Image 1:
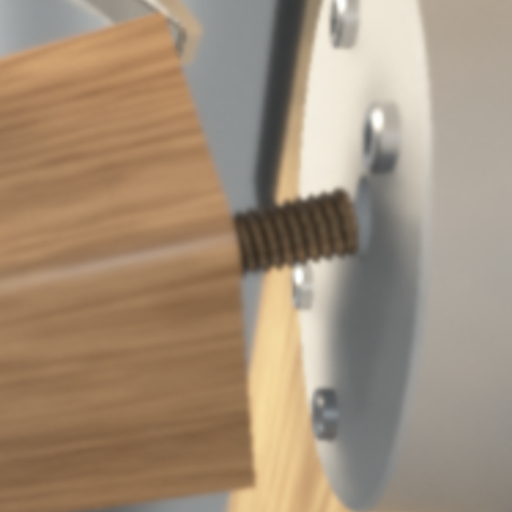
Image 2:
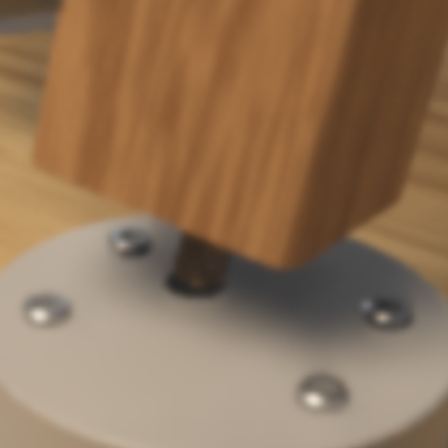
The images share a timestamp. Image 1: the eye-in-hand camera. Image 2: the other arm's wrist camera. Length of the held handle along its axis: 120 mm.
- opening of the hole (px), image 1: (361, 217)
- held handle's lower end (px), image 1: (349, 221)
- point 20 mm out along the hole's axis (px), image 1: (110, 227)
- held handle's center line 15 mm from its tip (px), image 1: (161, 260)
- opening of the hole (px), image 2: (195, 283)
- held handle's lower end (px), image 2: (198, 275)
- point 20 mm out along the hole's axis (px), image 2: (205, 109)
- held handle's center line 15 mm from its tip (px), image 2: (230, 145)
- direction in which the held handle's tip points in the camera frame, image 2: [-0.18, 0.85, 0.49]
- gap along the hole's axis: 0.9 mm
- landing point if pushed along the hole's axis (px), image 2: (197, 283)
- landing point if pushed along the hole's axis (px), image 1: (361, 221)
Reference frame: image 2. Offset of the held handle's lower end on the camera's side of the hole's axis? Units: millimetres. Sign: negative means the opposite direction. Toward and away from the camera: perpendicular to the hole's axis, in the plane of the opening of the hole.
-0.1
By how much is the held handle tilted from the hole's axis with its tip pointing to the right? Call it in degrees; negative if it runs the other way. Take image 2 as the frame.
-10
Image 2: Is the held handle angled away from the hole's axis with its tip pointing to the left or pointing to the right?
left
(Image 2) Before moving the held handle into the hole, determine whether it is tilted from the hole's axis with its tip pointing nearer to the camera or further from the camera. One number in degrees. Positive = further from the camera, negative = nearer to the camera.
-4
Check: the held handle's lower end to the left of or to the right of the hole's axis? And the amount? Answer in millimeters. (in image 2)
right, 0.3 mm
